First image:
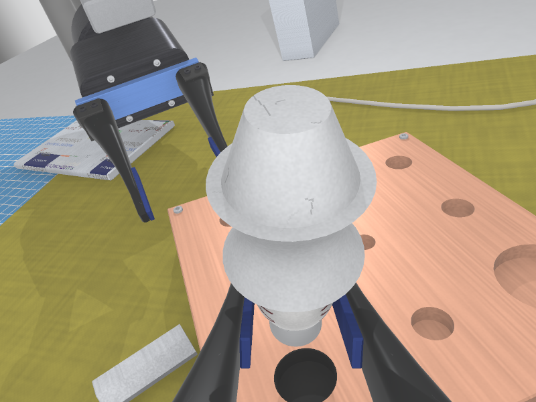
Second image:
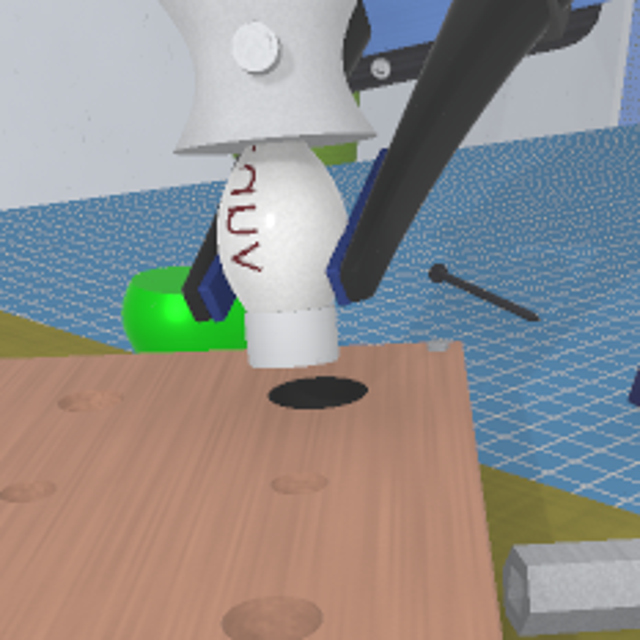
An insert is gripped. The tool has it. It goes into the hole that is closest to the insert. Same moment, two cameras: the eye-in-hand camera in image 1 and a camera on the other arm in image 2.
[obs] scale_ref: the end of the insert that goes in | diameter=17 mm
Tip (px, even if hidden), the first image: [295, 323]
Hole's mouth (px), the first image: [305, 375]
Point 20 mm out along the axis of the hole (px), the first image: [297, 336]
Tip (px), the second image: [294, 362]
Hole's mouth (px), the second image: [317, 392]
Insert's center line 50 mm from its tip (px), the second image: [269, 79]
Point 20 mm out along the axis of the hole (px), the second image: [311, 293]
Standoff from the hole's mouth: 10 mm
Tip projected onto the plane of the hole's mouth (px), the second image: [297, 414]
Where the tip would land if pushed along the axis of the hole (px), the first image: [299, 342]
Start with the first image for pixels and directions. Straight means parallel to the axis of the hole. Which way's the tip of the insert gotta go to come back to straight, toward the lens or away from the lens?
Toward
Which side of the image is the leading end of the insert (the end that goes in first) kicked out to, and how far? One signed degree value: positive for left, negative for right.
4°
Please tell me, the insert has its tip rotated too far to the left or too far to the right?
Too far to the left.
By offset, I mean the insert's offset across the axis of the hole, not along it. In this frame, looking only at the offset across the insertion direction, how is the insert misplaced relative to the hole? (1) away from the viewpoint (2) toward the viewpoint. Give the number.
1
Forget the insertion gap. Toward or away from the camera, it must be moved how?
Toward the camera
